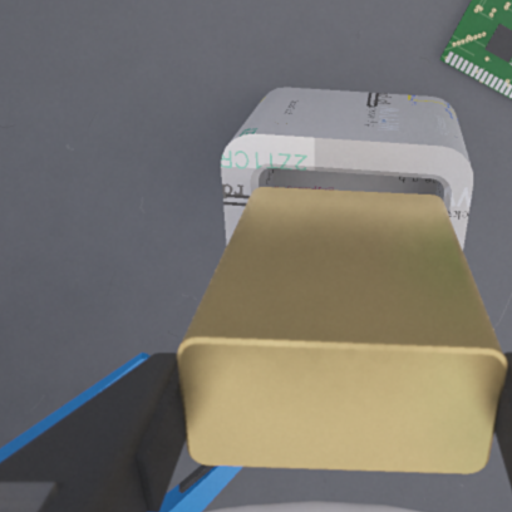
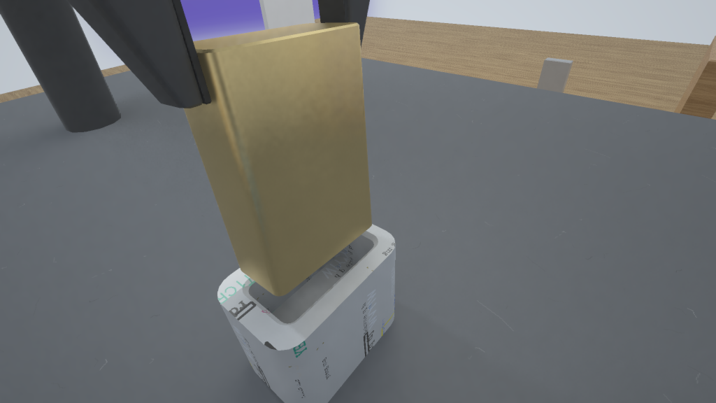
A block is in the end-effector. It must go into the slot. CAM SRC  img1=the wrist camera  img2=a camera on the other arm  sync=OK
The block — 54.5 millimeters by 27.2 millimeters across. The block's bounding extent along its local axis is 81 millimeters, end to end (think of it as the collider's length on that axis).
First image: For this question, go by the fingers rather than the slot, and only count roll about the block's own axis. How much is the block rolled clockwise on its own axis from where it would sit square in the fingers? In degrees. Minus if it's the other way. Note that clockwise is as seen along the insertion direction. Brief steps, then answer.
Across its leading end, its midline runs from (253,231) to (438,239)
Square in the fingers, that would run from (253,236) to (438,235)
So it's rolled about 3° clockwise
=> 3
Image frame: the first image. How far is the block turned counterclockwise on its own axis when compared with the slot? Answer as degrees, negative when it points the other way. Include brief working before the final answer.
Across its leading end, its midline runs from (253,231) to (438,239)
Matched to the slot, that would run from (253,231) to (438,239)
So it's rolled about 0°
=> 0
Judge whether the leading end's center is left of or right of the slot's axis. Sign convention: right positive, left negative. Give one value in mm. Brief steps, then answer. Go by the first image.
Leading end at (346,235), slot at (349,219)
Gap along the axis ≈ 10.9 mm
Pushed straight in, it lands at (349,220)
Its miss has a component of 0.3 px left
Scale that way ≈ 3.3 px/mm
Offset = 0.3 / 3.3 = 0.1 mm
=> -0.1
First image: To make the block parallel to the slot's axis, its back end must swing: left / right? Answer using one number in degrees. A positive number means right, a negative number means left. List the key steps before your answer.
Leading end at (346,235)
50 mm back along its center line: (343,322)
If it were straight, that would be at (329,335)
The difference has a component of 11.7 px right
At about 4.6 px/mm, that's 11.7 / 4.6 = 2.5 mm
Its back end leans asin(2.5 / 50) = 3° that way, so its leading end points left
=> -3
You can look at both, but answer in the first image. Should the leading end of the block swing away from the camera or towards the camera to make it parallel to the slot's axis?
Towards
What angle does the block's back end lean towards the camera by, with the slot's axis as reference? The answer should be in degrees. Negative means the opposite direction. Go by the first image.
4
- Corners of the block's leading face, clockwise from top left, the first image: (252,187), (443,196), (433,280), (254,272)
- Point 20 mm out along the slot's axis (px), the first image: (344,250)
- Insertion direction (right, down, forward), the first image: [0.05, -0.52, 0.85]
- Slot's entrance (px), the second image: (314,262)
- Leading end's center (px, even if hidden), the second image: (310,245)
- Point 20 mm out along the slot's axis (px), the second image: (307,228)
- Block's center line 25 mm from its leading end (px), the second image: (301,194)
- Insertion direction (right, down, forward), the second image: [0.06, 0.79, 0.61]
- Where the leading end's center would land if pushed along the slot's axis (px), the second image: (314,262)
